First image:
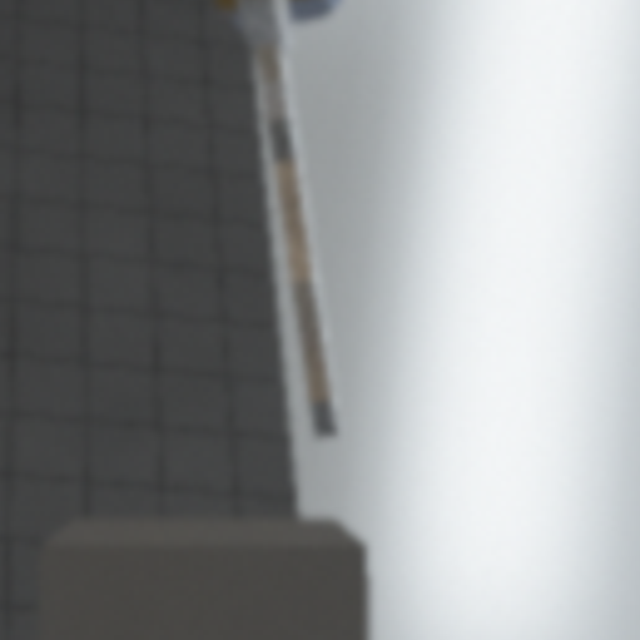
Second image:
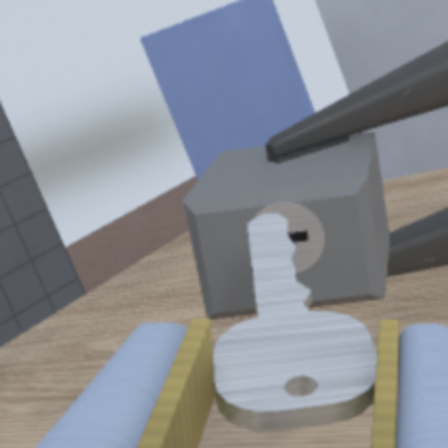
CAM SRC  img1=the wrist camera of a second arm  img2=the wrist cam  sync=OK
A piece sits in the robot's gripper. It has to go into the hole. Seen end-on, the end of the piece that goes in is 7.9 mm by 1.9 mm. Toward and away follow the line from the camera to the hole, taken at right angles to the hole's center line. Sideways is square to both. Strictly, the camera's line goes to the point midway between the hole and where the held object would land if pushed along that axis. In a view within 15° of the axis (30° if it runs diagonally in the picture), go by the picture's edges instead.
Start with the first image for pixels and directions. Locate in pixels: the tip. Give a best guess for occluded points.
(327, 436)
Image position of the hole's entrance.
(243, 540)
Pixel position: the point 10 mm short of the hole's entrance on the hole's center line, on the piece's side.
(243, 418)
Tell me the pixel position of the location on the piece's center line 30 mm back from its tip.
(274, 77)
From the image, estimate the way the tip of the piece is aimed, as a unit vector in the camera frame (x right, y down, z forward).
[0.14, 0.99, -0.06]
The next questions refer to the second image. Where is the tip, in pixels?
(270, 218)
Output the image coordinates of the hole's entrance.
(286, 238)
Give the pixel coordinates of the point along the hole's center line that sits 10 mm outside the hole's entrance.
(278, 259)
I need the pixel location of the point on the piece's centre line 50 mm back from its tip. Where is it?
(302, 404)
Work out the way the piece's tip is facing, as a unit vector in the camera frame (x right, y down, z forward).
[-0.23, -0.35, 0.91]
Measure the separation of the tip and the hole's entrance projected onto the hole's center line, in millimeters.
8.6 mm
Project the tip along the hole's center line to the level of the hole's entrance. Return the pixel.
(277, 202)
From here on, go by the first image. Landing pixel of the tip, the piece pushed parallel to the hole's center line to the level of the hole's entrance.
(329, 541)
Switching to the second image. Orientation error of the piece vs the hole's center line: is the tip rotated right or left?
Left
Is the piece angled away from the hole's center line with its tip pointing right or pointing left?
Left
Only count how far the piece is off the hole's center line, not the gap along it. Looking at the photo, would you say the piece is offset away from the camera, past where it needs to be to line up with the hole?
No
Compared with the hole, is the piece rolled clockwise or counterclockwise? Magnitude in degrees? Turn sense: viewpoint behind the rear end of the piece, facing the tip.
Clockwise, 8°
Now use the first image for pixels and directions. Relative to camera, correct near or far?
Near
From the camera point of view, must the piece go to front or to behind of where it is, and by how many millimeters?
To front, 0.6 mm
